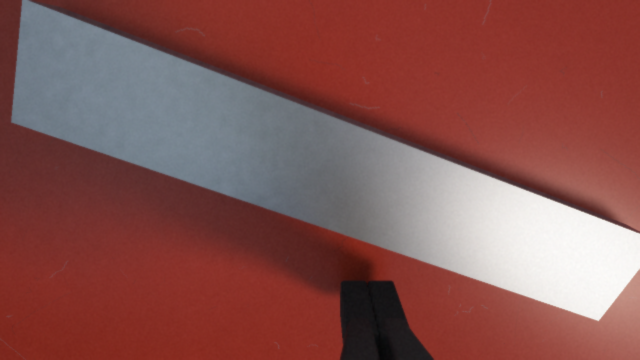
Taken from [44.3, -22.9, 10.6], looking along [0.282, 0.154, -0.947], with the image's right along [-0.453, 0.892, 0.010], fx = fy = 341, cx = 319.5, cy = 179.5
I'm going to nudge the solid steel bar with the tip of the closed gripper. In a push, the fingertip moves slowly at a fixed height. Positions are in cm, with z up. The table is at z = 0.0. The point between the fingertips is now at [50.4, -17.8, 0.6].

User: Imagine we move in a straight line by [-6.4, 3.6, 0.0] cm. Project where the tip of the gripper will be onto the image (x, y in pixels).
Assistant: [564, 189]

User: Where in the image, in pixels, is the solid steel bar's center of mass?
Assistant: [356, 179]

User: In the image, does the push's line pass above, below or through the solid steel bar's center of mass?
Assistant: Below it

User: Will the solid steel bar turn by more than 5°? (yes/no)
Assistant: yes
